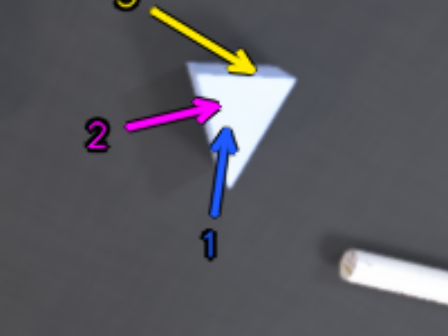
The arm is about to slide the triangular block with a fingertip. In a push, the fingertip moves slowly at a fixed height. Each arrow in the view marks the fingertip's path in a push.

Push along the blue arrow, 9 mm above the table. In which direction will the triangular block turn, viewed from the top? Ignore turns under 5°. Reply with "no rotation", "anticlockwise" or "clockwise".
no rotation
